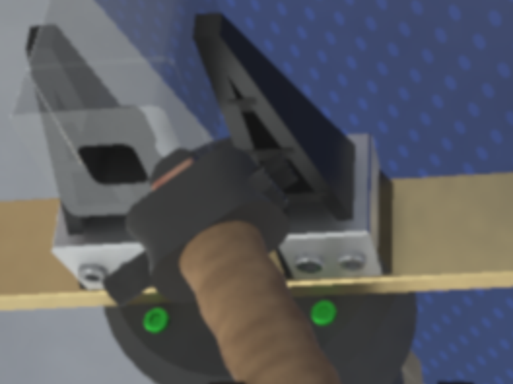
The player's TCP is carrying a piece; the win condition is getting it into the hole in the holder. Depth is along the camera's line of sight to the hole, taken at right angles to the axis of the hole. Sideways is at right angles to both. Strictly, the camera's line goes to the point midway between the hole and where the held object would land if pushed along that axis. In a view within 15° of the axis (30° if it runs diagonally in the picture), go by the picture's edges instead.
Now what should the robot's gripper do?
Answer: Tilt the piece's rear end 24 degrees left and 14 degrees away from the camera, pivoting on its tip. Turn it 15 degrees clockwise, as seen from its rear end. Shift the piece 7.8 mm left and 5.8 mm away from the camera. Then push it straight in.
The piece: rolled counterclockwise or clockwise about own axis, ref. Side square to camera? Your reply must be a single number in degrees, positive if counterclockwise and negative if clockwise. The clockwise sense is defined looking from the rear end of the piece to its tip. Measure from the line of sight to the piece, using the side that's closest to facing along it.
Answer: +14
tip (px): (176, 164)
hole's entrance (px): (113, 165)
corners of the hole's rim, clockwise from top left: (73, 146), (131, 142), (152, 182), (96, 186)
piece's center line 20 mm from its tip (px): (229, 268)
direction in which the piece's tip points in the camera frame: [-0.46, -0.73, 0.50]
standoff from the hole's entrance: 2.1 mm
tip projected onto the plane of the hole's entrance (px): (178, 152)
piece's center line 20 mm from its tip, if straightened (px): (152, 287)
